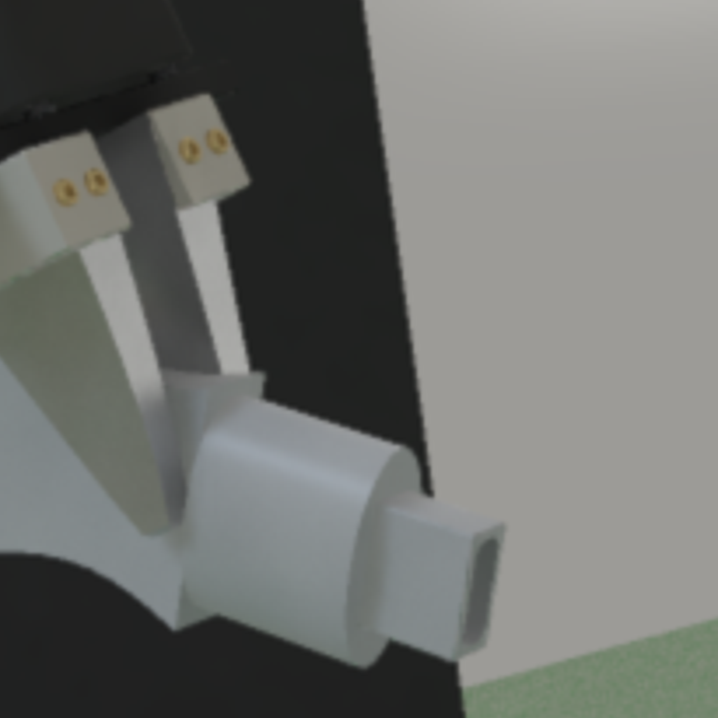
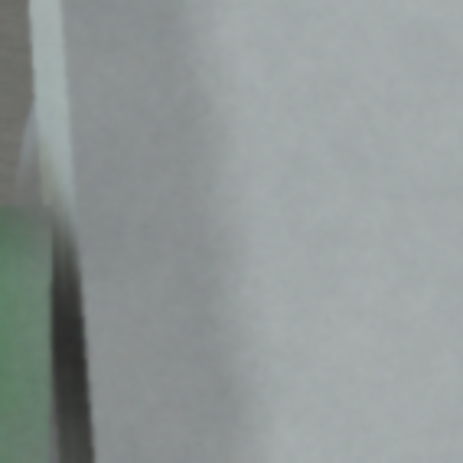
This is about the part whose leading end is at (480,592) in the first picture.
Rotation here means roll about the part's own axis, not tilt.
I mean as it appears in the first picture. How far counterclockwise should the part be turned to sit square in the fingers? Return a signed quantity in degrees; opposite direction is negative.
+5
